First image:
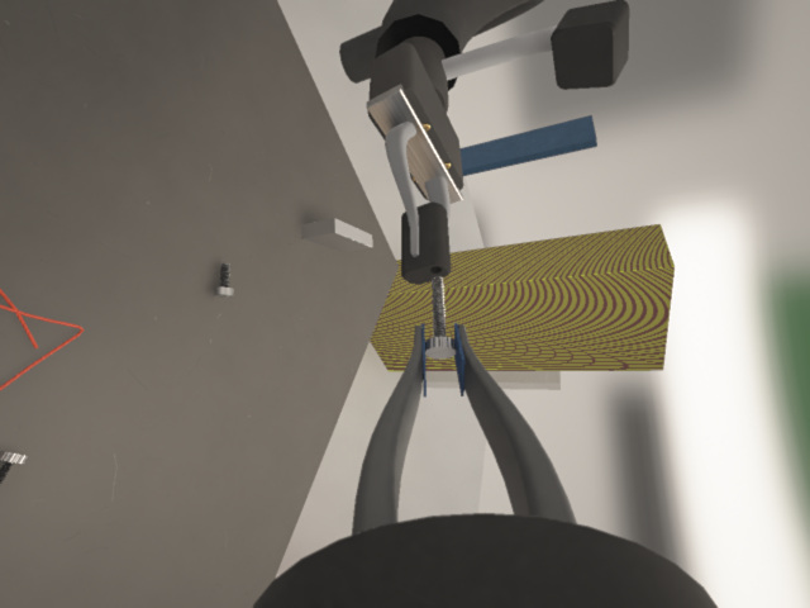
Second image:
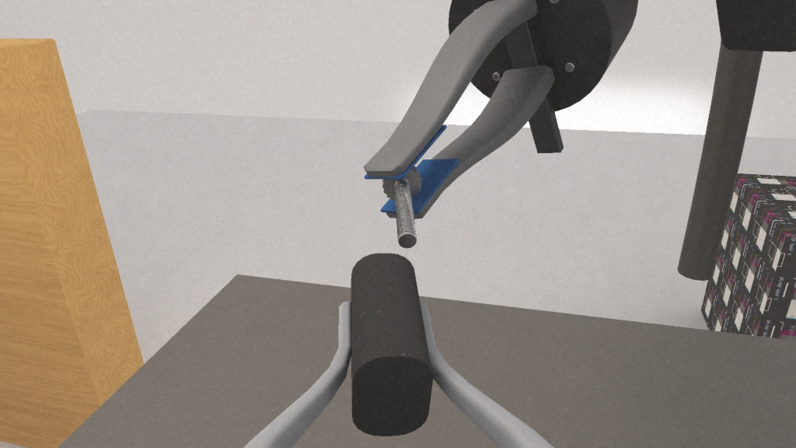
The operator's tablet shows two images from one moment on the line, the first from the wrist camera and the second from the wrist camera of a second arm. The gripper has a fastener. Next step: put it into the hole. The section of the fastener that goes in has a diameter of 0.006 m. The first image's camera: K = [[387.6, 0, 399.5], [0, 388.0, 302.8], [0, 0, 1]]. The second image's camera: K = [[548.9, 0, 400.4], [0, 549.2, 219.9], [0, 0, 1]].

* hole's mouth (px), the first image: (435, 270)
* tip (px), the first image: (437, 279)
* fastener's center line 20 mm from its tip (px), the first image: (438, 313)
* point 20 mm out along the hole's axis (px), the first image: (437, 302)
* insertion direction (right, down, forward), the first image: [0.00, -0.88, 0.48]
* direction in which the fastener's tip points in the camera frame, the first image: [0.01, -0.86, 0.51]
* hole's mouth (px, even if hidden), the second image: (390, 268)
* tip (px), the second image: (407, 241)
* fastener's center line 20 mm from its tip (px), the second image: (404, 207)
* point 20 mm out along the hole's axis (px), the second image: (385, 231)
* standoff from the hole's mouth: 10 mm
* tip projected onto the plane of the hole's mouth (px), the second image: (410, 260)
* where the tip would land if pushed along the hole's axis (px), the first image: (436, 263)
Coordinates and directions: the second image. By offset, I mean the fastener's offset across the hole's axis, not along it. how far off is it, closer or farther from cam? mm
closer, 2 mm
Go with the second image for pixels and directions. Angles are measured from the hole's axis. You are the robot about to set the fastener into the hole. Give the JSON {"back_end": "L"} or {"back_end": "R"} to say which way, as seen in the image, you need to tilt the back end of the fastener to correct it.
{"back_end": "L"}
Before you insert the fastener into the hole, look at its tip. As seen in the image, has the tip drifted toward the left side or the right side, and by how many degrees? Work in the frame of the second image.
The left side, 2 degrees
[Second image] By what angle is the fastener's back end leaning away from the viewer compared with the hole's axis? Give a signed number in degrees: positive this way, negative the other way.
0
